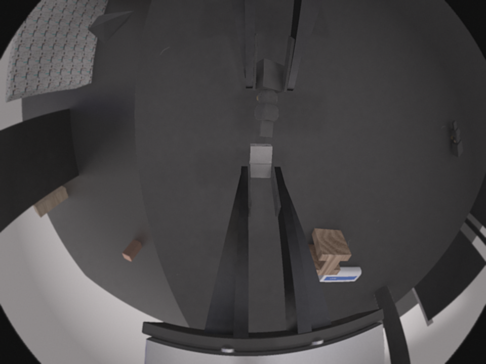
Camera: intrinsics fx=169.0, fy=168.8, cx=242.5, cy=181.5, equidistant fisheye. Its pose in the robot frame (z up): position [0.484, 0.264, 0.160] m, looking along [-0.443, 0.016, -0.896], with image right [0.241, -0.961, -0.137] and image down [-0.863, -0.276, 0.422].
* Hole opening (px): [260, 145]
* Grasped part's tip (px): [264, 136]
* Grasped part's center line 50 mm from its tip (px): [269, 69]
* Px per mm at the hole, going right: 1.4
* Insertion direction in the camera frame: [0.00, 0.91, 0.41]
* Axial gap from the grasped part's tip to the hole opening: 6.7 mm
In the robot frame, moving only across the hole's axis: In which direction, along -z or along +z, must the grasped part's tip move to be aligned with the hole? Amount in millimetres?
Hard to tell from this view: somewhere between 14.0 mm -z and 1.0 mm +z. A closer look or another angle would help.
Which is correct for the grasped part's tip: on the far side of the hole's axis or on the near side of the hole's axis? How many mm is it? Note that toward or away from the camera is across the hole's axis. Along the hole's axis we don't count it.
Unclear from this view: probably between 15.0 mm to the near side and 0.0 mm. I'd look again from closer, or from another side.
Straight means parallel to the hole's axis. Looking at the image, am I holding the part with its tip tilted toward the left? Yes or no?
Yes
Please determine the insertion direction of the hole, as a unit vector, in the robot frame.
[-0.97, -0.24, 0.02]
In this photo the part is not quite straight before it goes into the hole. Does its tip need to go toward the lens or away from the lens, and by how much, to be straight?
Away from the lens, 9.5°
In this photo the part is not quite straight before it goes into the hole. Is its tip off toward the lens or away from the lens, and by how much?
Toward the lens, 9.5°
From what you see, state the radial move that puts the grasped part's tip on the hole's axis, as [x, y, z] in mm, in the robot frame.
[-0.6, 2.4, -2.6]
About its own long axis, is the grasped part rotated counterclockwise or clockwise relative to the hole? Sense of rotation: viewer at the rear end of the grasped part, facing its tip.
Counterclockwise
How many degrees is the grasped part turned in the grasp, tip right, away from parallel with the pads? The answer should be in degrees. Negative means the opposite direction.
-4.1
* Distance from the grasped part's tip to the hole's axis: 3.6 mm
